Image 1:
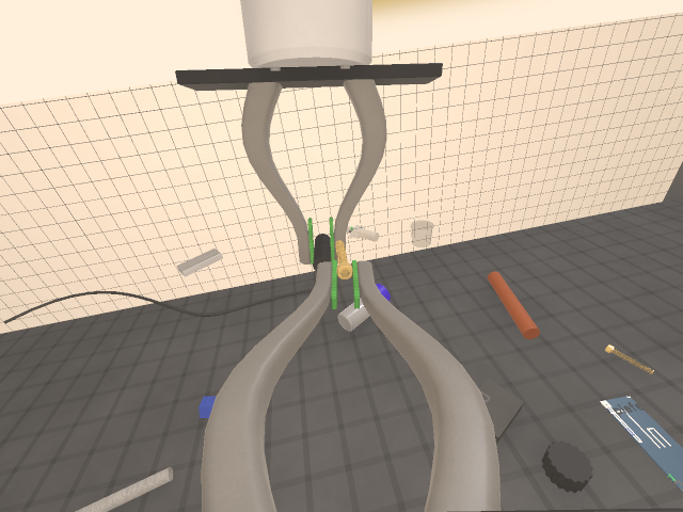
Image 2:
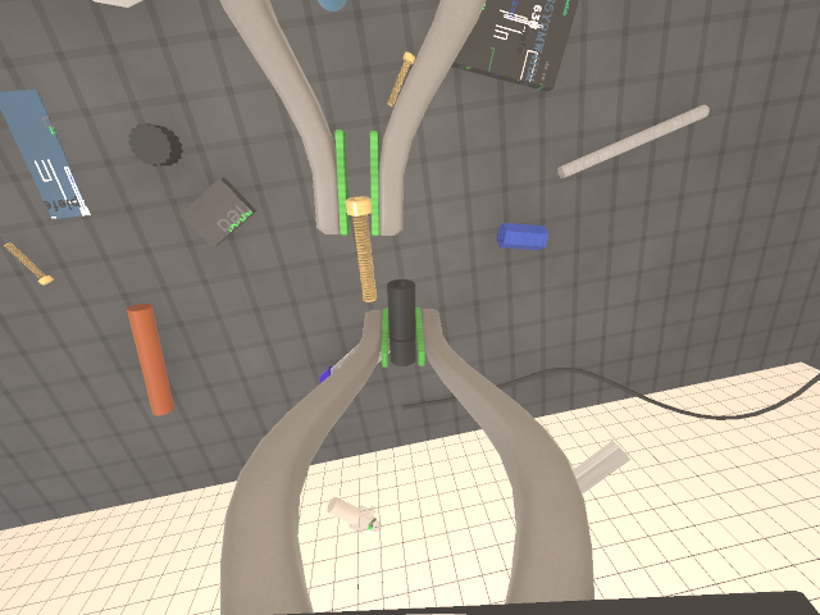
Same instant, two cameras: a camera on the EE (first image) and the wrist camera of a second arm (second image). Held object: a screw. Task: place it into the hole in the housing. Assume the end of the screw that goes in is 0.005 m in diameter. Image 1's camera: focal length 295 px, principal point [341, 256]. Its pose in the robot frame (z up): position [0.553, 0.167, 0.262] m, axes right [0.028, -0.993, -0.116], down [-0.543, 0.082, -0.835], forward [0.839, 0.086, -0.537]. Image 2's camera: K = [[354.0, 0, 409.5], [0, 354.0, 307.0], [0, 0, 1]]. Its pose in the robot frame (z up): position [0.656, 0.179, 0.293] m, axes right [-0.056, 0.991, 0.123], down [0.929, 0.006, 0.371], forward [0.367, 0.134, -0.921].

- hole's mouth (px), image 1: [322, 265]
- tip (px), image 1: [339, 244]
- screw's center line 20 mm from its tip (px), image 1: [342, 259]
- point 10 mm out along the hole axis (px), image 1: [321, 275]
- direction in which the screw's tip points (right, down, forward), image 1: [-0.08, -0.44, 0.89]
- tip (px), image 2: [370, 298]
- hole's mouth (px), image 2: [401, 283]
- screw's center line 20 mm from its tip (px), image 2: [363, 243]
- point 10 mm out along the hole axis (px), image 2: [400, 258]
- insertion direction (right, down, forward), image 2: [0.01, 0.90, 0.43]
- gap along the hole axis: 0.3 mm
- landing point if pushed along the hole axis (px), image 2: [370, 299]
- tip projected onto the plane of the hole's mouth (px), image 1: [339, 243]
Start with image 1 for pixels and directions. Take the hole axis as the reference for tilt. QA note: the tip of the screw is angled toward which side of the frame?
Left
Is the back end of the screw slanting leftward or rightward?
It slants rightward.
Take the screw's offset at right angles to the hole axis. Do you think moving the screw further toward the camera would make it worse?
Yes
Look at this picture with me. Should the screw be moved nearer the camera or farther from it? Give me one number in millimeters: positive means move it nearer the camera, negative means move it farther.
-14.6 mm
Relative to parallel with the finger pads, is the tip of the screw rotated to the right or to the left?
left
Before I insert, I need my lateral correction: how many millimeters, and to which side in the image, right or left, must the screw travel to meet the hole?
10.5 mm, left
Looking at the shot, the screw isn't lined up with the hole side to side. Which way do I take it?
Left
